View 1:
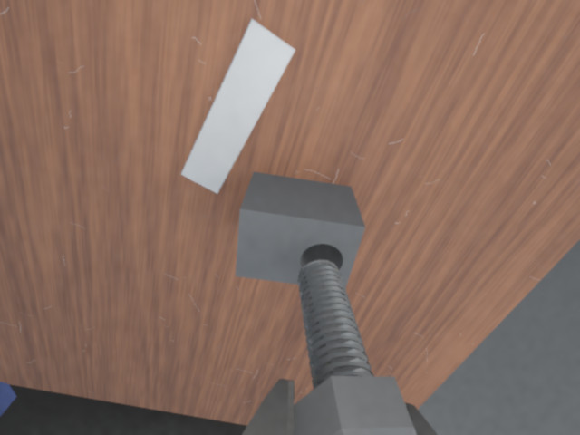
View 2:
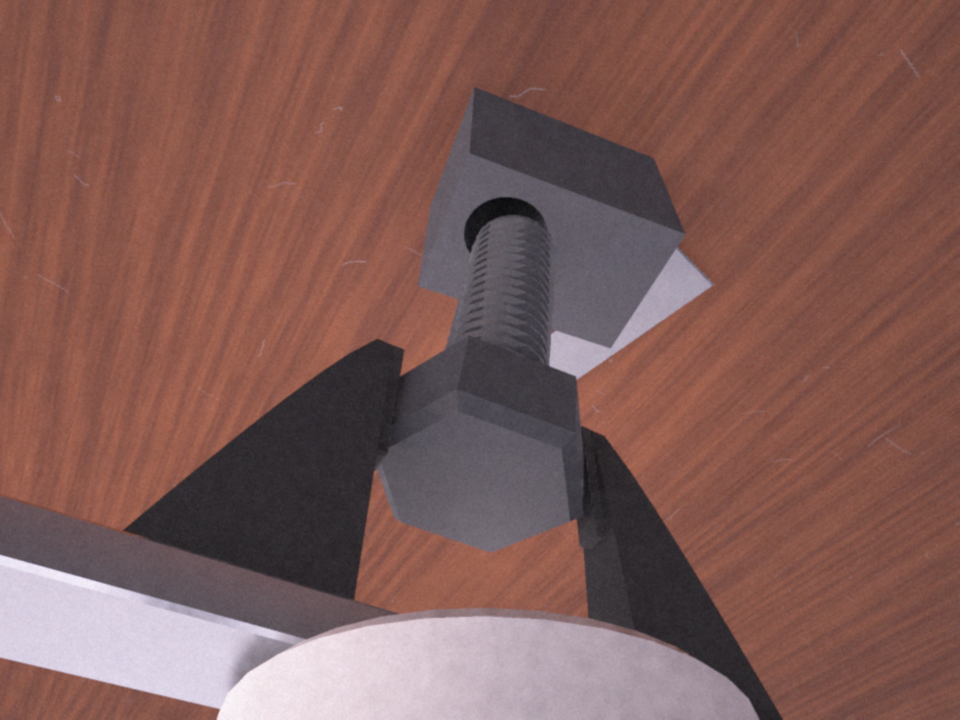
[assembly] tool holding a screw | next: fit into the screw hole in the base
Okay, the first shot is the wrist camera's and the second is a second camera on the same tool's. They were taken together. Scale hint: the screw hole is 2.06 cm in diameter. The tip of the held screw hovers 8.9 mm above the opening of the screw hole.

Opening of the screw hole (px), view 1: (321, 261)
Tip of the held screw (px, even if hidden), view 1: (318, 275)
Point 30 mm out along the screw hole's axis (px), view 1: (326, 308)
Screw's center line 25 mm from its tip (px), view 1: (328, 318)
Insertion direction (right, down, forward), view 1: [0.01, -0.51, 0.86]
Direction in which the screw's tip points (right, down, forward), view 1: [-0.09, -0.52, 0.85]
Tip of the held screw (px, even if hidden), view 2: (514, 251)
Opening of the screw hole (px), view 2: (505, 235)
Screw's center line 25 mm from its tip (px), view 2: (505, 310)
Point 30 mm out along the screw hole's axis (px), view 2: (506, 306)
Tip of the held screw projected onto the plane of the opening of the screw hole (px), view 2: (514, 232)
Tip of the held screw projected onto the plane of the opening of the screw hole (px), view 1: (317, 263)
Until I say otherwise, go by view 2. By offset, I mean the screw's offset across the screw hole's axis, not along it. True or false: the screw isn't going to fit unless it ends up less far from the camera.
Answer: False
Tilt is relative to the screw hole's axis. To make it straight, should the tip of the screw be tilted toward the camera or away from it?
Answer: The tip should be tilted 2° toward the camera.
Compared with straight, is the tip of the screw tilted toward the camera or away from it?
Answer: The tip is tilted 2° away from the camera.
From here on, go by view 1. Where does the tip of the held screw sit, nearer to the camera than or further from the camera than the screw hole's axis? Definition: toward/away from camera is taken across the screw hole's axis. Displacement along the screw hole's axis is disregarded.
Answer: Further
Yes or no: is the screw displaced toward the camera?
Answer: No
